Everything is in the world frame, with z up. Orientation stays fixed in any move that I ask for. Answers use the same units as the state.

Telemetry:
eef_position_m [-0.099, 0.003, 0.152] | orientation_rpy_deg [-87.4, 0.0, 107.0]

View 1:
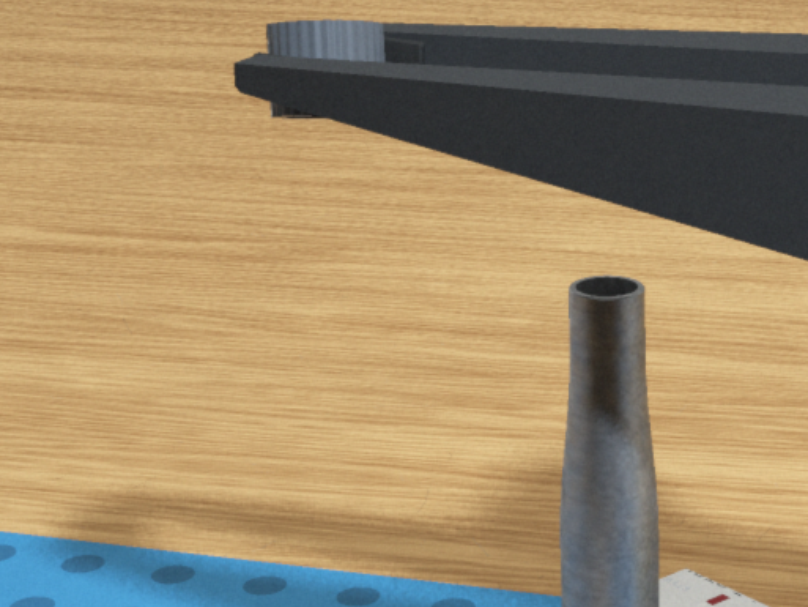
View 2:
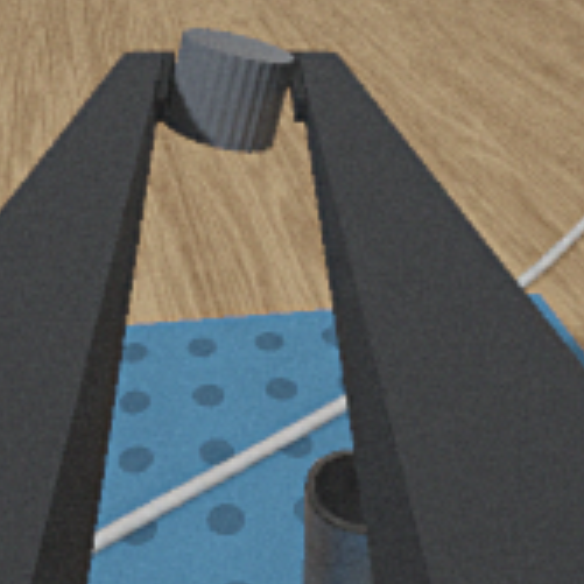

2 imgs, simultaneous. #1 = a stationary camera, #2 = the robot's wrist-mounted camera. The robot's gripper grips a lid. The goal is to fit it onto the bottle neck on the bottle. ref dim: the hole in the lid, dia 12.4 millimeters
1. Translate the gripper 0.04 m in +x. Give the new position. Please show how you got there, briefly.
Now at [-0.099, 0.003, 0.152]
Move by [0.040, 0.000, 0.000]
x: -0.099 + 0.040 = -0.059
y: 0.003 + 0.000 = 0.003
z: 0.152 + 0.000 = 0.152
So: [-0.059, 0.003, 0.152]
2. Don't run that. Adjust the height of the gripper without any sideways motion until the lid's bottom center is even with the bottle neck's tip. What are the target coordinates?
[-0.099, 0.003, 0.126]
